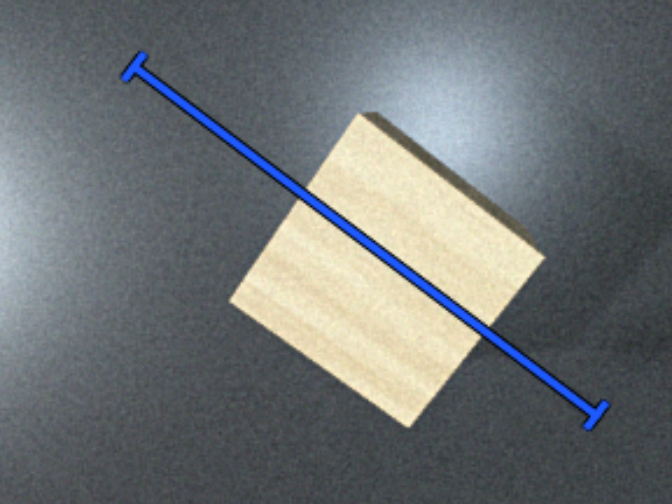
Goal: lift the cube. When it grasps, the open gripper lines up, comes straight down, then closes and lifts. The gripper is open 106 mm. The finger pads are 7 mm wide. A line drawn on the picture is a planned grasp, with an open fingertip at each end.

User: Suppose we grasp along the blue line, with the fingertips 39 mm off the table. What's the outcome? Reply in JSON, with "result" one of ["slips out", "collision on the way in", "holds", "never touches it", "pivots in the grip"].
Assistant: {"result": "holds"}
